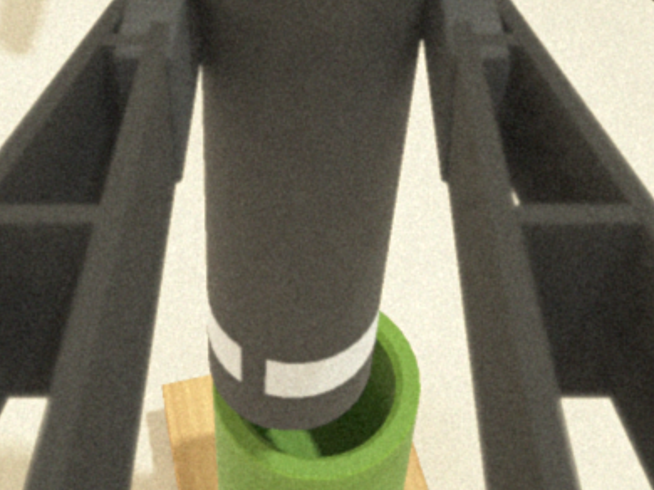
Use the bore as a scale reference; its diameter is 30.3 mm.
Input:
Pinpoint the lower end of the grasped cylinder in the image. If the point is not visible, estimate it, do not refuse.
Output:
x=289, y=359
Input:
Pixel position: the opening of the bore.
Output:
x=316, y=377
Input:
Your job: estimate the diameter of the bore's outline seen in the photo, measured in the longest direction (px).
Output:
159
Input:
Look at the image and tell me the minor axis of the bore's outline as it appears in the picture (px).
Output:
144
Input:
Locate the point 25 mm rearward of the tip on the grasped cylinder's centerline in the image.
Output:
x=294, y=282
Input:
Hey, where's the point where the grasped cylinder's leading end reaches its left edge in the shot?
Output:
x=219, y=356
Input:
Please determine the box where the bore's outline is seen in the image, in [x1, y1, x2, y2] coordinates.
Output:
[236, 308, 395, 453]
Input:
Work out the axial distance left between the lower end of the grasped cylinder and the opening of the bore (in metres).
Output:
0.0065
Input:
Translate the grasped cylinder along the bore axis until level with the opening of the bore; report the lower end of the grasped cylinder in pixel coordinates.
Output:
x=289, y=377
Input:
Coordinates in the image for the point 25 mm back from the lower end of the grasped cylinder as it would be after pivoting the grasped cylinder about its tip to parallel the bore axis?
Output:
x=291, y=282
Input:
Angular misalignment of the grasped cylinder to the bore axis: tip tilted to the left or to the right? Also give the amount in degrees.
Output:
1° left
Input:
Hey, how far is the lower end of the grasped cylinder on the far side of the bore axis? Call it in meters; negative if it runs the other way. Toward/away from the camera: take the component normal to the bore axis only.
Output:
-0.0002
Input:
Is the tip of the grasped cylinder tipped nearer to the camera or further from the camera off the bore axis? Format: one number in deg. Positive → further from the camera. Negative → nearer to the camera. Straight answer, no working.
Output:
0
